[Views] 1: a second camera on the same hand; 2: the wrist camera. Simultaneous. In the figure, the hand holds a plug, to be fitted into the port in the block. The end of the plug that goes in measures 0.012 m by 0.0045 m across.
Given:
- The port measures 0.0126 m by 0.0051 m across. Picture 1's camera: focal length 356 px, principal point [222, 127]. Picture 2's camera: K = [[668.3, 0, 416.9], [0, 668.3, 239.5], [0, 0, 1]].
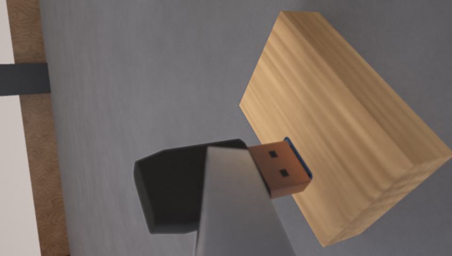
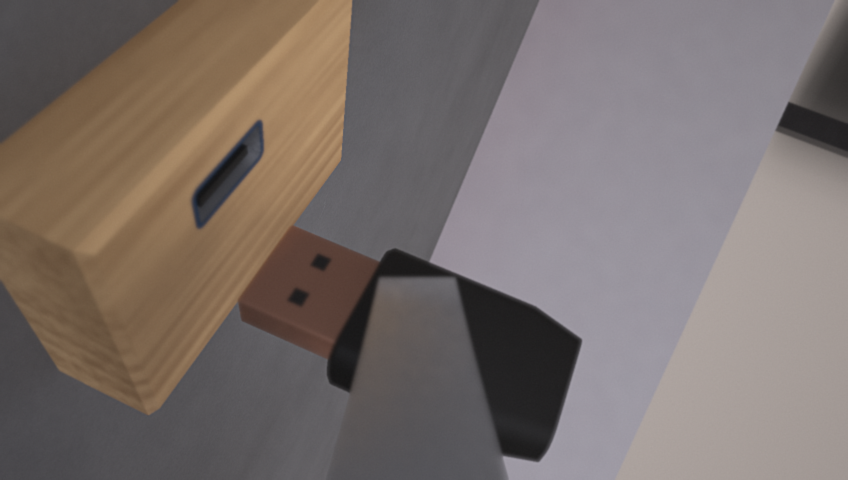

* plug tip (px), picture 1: [294, 165]
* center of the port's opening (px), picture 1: [294, 162]
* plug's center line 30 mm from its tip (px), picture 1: [173, 190]
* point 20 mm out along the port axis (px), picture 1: [229, 175]
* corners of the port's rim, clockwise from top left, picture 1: [287, 138], [311, 175], [302, 187], [279, 149]
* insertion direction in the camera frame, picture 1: [0.88, -0.12, 0.46]
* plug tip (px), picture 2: [266, 271]
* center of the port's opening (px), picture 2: [230, 173]
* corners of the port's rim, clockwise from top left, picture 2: [258, 123], [261, 154], [200, 225], [194, 195]
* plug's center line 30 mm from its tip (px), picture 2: [507, 375]
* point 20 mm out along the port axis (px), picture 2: [390, 242]
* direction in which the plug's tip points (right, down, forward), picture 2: [-0.92, -0.38, 0.14]
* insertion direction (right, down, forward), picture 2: [-0.91, -0.39, 0.14]
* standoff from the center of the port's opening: 7 mm
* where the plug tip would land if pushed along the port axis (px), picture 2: [210, 246]
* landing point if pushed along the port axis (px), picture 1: [318, 160]
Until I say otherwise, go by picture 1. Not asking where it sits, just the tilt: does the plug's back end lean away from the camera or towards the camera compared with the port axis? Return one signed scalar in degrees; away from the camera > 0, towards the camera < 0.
1
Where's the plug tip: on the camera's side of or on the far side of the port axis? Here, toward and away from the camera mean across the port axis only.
camera's side
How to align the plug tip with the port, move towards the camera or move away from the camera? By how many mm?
away, 9 mm
